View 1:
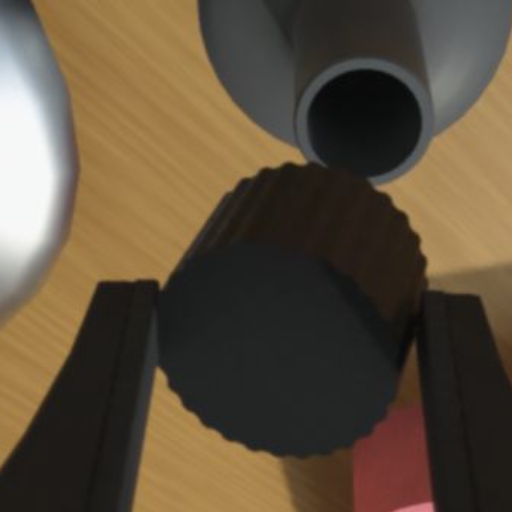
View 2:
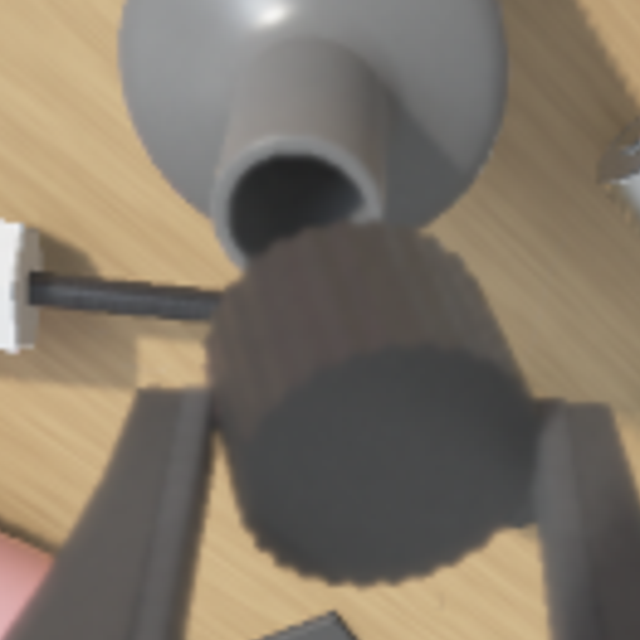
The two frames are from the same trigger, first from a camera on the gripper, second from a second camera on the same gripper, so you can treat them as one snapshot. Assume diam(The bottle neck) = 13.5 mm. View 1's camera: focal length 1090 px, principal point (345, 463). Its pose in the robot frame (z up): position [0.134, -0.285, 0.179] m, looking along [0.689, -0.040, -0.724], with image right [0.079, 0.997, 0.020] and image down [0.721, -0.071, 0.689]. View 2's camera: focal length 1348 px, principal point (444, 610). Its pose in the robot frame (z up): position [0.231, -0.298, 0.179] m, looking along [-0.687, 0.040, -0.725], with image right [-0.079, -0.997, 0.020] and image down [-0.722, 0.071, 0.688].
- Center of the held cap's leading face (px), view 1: (315, 270)
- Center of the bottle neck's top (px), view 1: (364, 125)
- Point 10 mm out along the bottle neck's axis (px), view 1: (367, 178)
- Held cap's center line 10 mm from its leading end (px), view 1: (283, 336)
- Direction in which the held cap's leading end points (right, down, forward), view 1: [0.22, -0.62, 0.75]
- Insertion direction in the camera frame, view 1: [-0.02, -0.69, 0.72]
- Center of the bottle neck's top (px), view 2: (298, 219)
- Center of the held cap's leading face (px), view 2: (348, 348)
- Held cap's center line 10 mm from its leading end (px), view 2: (382, 444)
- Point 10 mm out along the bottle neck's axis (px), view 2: (290, 285)
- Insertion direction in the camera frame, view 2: [-0.02, -0.69, 0.73]
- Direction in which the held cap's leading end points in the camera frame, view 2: [-0.25, -0.71, 0.65]
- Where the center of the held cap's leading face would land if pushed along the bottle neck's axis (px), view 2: (357, 196)
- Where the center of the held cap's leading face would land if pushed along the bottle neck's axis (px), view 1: (315, 144)
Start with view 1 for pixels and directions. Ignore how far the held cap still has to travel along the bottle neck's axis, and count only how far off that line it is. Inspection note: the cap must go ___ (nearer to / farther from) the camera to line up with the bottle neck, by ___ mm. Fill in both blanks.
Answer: Nearer to, 2 mm
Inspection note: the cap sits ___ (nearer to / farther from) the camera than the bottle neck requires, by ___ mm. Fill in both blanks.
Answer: Farther from, 2 mm
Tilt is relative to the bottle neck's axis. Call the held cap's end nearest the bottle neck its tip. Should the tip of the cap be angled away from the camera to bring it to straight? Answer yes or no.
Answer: no
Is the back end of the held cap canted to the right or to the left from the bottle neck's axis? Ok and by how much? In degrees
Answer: 13.5° left
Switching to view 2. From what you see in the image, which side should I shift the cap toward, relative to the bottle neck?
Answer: The left
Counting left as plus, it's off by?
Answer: -4 mm
